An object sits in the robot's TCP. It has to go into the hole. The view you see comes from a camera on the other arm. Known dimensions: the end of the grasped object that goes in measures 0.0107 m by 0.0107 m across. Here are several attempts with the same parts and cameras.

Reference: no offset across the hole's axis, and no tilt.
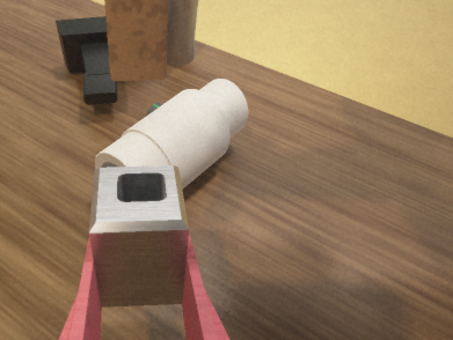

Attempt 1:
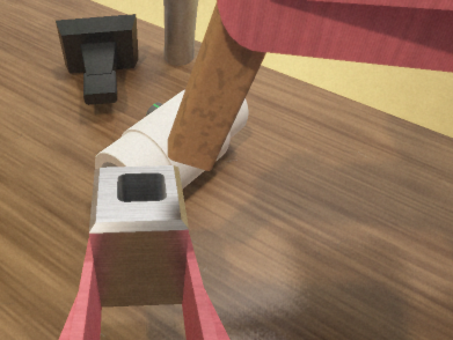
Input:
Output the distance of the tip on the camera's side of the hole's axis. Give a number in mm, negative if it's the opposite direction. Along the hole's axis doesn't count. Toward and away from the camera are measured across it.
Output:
-1.0
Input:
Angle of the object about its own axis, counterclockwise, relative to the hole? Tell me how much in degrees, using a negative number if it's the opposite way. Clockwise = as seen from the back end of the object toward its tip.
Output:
-4
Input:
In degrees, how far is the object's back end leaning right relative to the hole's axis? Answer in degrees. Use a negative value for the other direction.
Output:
17
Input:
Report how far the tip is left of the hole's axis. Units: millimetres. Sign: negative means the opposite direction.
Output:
-11.4
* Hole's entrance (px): x=141, y=186
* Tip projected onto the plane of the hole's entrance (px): x=186, y=185
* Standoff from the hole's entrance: 8.7 mm

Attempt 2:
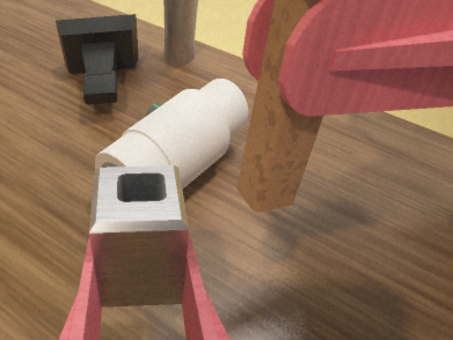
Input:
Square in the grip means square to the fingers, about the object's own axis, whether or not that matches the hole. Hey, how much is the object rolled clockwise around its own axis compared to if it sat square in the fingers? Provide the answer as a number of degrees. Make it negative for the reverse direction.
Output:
0
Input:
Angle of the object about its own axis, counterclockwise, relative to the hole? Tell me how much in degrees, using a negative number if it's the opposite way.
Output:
15
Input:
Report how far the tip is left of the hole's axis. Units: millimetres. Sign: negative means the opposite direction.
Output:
-30.3
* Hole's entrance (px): x=141, y=186
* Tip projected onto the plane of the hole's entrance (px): x=264, y=196
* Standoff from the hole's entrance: 0.3 mm

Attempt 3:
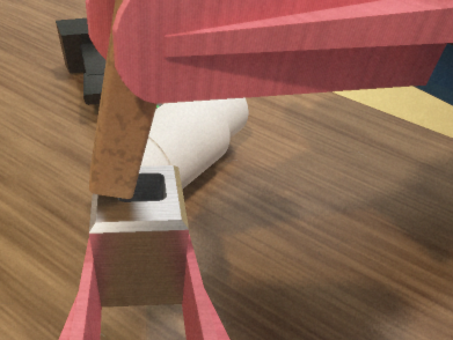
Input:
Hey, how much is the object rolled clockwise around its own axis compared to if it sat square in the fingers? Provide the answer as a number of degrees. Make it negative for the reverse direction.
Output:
16
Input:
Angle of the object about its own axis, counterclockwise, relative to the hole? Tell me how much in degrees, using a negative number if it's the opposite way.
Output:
2
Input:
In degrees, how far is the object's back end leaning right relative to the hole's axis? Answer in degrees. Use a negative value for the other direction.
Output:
14
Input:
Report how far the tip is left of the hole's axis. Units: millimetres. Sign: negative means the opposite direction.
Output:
7.5
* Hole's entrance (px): x=141, y=186
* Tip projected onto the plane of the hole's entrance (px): x=111, y=188
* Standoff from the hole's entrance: 1.6 mm
